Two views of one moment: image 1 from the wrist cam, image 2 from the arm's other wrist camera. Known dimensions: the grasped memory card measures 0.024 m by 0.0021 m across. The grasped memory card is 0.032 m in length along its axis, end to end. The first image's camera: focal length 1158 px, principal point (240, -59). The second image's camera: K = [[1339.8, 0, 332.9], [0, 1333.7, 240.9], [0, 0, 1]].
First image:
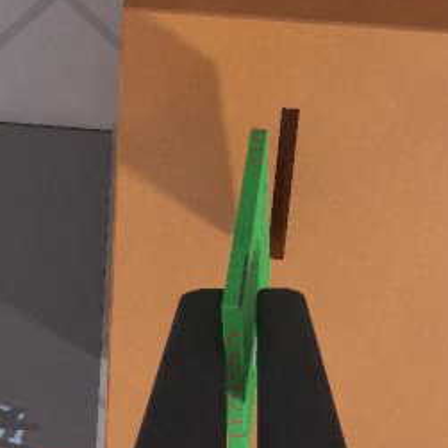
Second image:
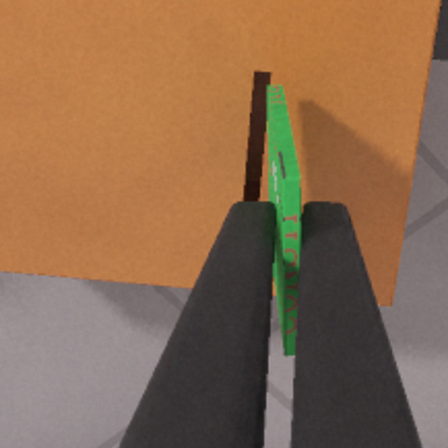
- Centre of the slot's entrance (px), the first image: (282, 186)
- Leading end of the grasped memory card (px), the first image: (261, 201)
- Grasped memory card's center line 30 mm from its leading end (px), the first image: (236, 376)
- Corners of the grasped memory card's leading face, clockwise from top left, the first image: (251, 127), (267, 128), (270, 271), (255, 270)
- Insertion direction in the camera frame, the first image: [0.01, -0.37, 0.93]
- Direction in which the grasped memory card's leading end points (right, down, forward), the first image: [0.11, -0.44, 0.89]
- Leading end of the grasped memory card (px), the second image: (275, 165)
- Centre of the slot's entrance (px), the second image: (255, 149)
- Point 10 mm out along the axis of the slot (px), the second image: (252, 182)
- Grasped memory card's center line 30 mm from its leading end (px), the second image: (291, 262)
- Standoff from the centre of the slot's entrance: 4 mm
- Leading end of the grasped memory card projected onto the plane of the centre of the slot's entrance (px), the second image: (276, 151)
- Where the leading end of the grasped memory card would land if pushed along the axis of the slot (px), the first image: (260, 184)

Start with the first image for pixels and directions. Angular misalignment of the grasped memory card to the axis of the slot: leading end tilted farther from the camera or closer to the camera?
Closer

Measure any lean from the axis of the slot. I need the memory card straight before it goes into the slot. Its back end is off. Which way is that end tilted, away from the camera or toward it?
Away from the camera.

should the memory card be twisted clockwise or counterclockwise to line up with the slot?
clockwise

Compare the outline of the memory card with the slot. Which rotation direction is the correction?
Clockwise

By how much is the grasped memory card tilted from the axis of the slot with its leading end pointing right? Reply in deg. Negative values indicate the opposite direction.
+6

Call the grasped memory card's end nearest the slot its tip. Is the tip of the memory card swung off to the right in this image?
Yes.

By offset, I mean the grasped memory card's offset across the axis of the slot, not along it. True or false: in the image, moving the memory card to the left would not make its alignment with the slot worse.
False

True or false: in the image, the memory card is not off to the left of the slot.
False

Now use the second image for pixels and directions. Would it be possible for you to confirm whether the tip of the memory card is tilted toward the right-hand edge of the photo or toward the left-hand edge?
It is tilted toward the left-hand edge.

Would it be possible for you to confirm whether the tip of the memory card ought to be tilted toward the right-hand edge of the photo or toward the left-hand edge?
It ought to be tilted toward the right-hand edge.
